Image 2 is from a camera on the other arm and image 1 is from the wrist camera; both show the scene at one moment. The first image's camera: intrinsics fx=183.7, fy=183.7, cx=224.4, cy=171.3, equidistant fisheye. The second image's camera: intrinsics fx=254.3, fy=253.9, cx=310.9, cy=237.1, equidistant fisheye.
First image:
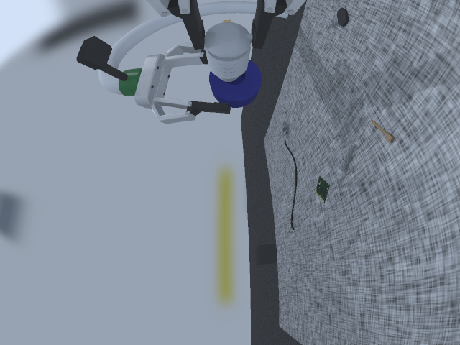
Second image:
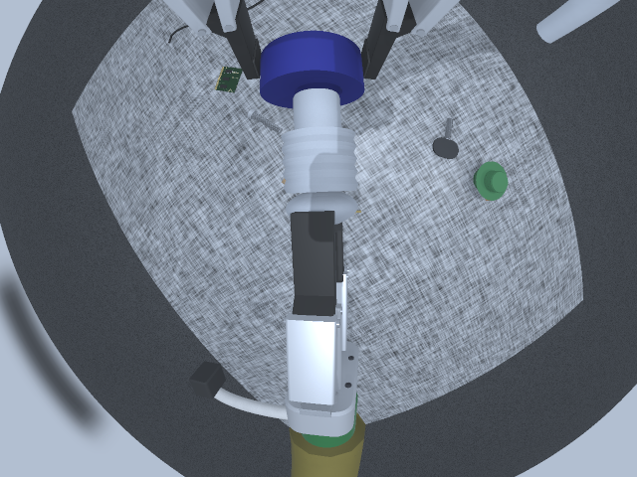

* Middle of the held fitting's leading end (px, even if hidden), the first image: (228, 72)
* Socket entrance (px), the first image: (234, 74)
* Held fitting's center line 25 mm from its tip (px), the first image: (228, 63)
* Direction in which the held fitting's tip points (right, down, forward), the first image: [0.03, -0.04, 1.00]
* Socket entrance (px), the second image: (318, 91)
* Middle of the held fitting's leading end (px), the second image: (316, 96)
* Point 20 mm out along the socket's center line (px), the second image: (319, 118)
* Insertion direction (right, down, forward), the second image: [-0.03, -0.99, -0.17]
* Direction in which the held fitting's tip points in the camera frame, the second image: [-0.05, -0.98, -0.18]
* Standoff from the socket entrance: 6.6 mm
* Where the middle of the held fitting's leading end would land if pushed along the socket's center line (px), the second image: (315, 87)
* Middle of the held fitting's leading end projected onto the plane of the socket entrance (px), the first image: (228, 74)
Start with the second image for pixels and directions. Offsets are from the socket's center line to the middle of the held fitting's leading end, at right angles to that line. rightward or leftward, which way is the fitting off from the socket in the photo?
leftward
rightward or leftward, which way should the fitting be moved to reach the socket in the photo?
rightward
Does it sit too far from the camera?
No.
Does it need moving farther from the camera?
Yes.
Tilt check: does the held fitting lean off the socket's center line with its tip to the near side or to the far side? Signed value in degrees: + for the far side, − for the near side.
-1
